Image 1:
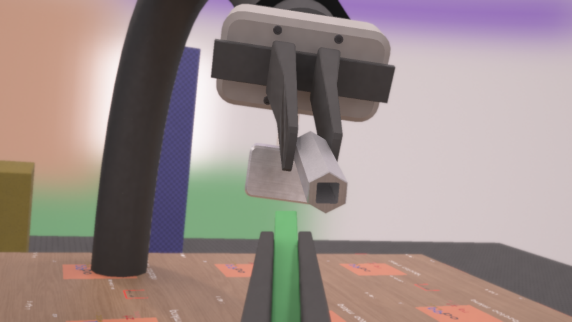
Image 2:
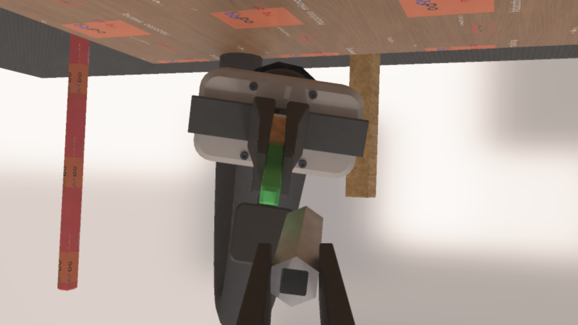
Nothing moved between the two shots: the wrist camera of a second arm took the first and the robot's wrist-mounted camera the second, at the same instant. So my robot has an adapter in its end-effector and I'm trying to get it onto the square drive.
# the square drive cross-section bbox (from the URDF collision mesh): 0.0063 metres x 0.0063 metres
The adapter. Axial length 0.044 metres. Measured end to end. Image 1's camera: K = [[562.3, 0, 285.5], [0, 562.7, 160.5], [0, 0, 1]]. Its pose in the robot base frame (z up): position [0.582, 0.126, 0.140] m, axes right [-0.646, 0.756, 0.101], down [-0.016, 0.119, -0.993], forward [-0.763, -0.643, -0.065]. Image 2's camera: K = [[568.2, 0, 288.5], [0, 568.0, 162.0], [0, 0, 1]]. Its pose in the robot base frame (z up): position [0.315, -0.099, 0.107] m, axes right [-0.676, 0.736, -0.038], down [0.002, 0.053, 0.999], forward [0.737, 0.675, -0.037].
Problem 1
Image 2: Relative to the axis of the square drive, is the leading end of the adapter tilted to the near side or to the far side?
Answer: Far side
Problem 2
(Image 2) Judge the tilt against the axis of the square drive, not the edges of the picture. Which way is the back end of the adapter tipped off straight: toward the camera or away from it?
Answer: The back end is tipped toward the camera.
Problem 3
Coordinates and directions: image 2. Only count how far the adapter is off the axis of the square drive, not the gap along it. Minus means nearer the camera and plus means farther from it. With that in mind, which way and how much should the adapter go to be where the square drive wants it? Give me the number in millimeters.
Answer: -8.6 mm
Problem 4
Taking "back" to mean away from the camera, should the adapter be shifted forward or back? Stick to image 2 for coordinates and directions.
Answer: forward
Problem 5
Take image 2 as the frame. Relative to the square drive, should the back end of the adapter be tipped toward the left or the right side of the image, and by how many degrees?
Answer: Toward the right side, 4 degrees
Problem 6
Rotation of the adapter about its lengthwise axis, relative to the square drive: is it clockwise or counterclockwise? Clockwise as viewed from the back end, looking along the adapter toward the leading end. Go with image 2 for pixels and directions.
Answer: Counterclockwise
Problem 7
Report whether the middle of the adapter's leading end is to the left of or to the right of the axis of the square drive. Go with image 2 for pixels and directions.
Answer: Right
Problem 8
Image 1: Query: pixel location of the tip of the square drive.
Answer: (286, 218)
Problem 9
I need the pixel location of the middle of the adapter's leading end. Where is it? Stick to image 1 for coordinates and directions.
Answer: (327, 193)
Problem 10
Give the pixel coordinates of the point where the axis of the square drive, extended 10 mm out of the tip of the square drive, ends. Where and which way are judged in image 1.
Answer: (286, 203)
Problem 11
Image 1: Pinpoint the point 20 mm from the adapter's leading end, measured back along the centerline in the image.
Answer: (318, 170)
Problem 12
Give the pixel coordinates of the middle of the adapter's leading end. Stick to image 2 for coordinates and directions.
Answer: (304, 225)
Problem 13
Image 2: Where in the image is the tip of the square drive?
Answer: (269, 196)
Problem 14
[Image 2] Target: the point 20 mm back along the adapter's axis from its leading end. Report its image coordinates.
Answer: (300, 247)
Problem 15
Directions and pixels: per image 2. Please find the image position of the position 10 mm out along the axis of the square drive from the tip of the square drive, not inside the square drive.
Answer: (268, 208)
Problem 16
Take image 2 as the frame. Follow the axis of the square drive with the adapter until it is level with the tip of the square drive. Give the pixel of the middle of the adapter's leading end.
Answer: (304, 222)
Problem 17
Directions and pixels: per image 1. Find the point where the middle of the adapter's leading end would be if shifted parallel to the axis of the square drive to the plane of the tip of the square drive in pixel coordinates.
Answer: (328, 196)
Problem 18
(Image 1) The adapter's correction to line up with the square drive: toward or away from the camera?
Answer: Away
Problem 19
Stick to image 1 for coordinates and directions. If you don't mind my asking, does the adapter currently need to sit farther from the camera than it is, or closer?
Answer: farther
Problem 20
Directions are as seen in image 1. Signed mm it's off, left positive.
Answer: -12.9 mm
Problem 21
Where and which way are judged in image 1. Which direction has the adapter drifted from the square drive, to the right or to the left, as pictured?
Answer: It has drifted to the right.
